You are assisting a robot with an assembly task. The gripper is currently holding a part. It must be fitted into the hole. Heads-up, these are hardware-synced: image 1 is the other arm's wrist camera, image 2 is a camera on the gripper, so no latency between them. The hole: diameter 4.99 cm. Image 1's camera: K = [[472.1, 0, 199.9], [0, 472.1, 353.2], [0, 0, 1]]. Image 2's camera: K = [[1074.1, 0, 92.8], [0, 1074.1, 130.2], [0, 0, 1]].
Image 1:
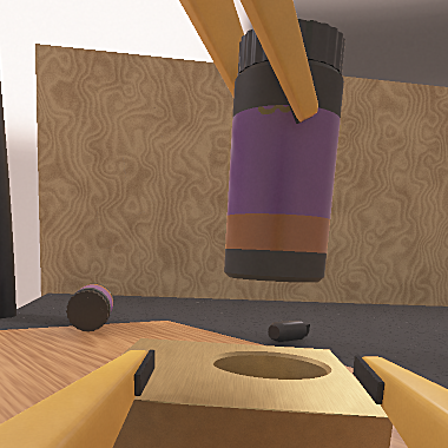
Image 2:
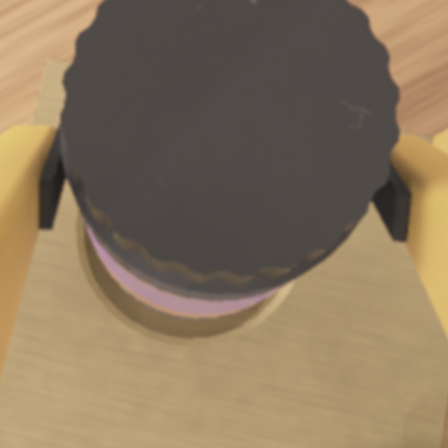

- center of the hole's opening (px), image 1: [269, 363]
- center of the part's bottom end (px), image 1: [273, 279]
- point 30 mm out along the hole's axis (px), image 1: [275, 295]
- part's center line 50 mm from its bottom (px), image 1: [282, 153]
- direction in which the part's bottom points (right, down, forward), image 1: [-0.05, 0.98, 0.21]
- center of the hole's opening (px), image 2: [189, 229]
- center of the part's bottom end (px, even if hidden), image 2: [195, 213]
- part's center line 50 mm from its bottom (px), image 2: [209, 167]
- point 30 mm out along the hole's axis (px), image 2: [195, 211]
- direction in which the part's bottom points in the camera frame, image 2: [0.05, 0.21, 0.98]
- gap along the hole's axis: 3.7 cm
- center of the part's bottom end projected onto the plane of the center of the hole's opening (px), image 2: [189, 235]
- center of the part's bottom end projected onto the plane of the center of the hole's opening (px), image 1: [266, 363]

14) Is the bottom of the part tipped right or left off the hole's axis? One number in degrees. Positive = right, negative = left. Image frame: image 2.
0

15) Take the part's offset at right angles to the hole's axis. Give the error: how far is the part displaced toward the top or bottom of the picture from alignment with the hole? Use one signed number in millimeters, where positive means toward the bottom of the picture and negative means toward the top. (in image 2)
+1 mm

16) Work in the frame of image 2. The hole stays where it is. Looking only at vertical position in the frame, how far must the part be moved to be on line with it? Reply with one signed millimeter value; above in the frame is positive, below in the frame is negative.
+1 mm
